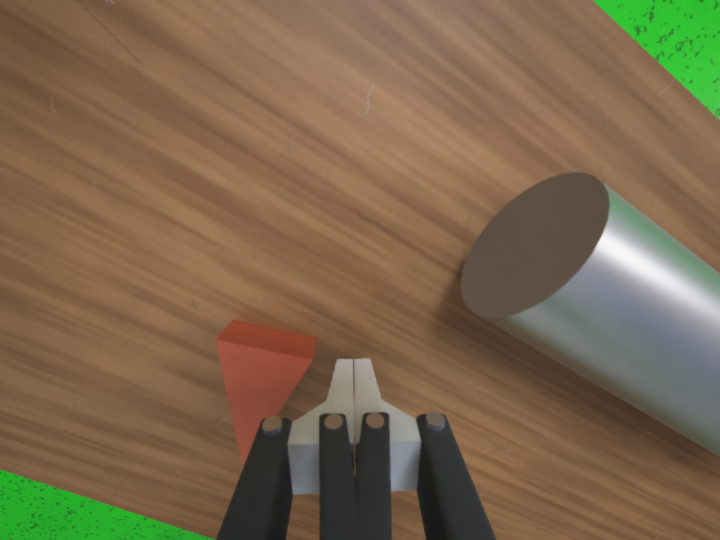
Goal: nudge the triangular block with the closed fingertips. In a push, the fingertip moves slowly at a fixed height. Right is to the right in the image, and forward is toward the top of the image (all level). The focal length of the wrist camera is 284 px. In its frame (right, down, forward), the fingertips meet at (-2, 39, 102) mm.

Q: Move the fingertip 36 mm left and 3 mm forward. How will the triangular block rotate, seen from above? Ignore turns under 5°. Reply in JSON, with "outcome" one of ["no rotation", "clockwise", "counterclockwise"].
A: {"outcome": "counterclockwise"}
